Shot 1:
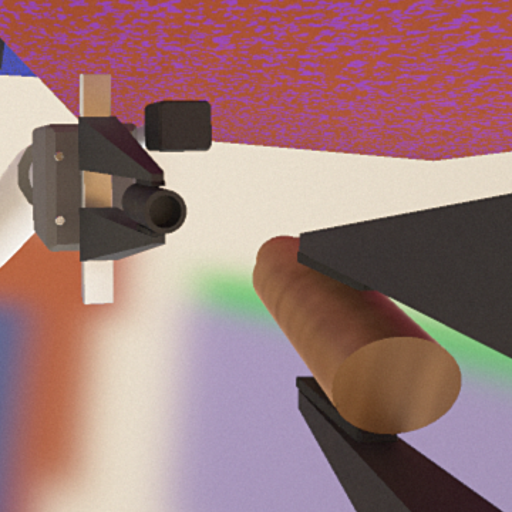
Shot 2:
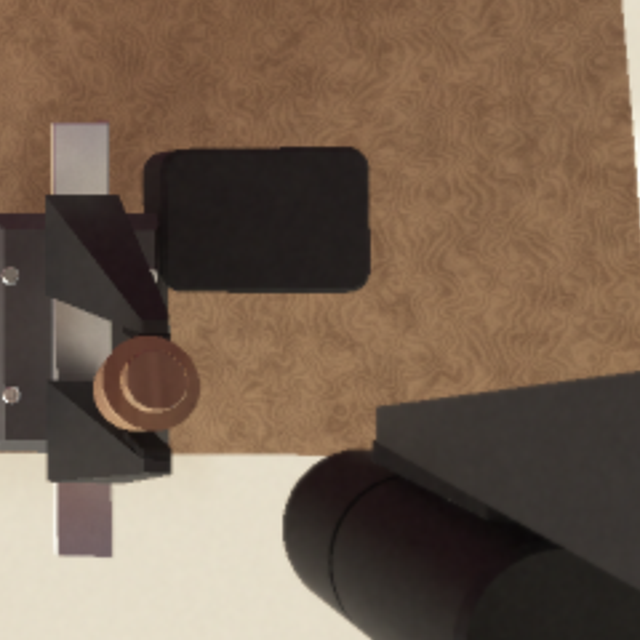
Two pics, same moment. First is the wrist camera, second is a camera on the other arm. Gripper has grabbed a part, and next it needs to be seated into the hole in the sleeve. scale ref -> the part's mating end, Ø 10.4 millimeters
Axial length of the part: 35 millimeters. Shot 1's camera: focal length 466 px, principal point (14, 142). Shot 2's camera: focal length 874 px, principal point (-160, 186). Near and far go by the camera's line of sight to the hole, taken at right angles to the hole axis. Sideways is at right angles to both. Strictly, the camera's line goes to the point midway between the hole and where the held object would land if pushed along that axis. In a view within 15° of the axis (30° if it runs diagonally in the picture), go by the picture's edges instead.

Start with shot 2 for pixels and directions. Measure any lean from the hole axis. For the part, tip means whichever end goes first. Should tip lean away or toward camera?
away
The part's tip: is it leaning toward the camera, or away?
toward
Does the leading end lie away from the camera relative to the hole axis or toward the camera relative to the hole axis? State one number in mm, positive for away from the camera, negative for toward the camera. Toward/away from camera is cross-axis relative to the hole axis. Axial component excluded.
2.2
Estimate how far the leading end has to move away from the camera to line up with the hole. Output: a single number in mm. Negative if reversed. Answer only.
-2.2
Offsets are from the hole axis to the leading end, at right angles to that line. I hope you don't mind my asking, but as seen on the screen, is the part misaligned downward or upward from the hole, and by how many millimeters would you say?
Upward, 3.7 mm
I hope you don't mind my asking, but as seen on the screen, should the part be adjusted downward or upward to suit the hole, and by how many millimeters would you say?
Downward, 3.7 mm
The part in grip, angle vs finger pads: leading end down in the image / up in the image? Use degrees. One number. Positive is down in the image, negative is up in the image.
-14.3
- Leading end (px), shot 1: (281, 257)
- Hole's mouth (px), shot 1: (165, 211)
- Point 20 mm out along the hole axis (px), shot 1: (193, 223)
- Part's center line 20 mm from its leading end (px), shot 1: (335, 318)
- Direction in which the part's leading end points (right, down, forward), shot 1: [0.10, -0.27, 0.96]
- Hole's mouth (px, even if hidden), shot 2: (362, 529)
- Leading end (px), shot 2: (156, 379)
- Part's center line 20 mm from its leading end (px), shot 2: (141, 387)
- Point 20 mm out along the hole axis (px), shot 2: (262, 469)
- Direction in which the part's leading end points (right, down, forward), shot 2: [-0.20, -0.28, -0.94]
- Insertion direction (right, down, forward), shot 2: [0.00, -0.03, -1.00]
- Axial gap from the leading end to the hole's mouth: 65.4 mm
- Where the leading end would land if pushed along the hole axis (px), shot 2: (400, 507)
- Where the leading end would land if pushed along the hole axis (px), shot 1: (155, 206)
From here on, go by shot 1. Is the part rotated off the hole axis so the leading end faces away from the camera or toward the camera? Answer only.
Away
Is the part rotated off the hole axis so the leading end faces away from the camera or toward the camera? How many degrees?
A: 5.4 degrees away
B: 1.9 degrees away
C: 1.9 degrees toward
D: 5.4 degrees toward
A
